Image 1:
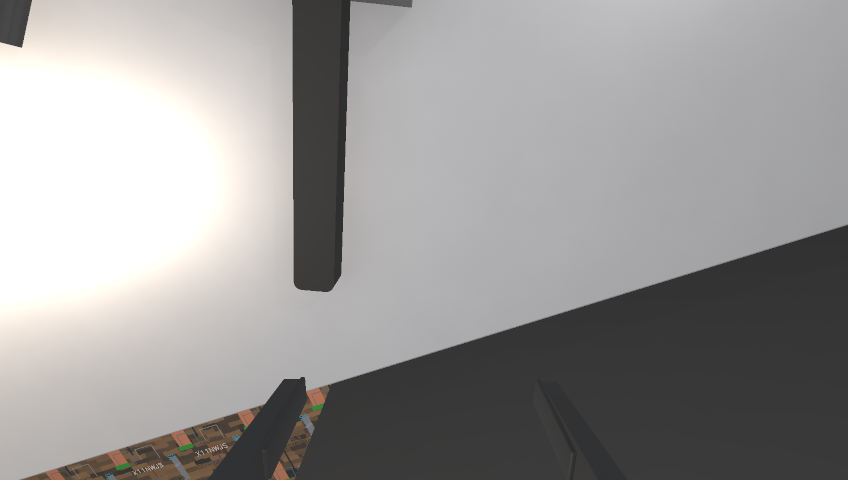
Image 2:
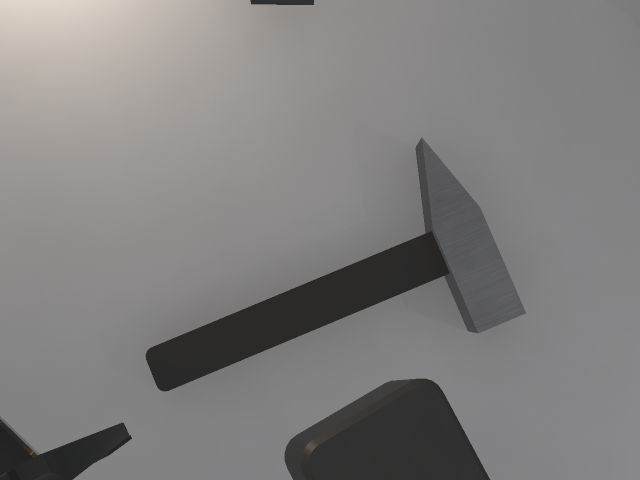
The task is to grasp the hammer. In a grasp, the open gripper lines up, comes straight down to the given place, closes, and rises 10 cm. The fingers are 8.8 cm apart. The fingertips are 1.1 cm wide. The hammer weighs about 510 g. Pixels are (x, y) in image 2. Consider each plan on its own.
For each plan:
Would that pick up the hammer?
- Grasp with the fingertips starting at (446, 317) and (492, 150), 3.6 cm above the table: No
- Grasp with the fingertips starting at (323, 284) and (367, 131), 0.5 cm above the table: No
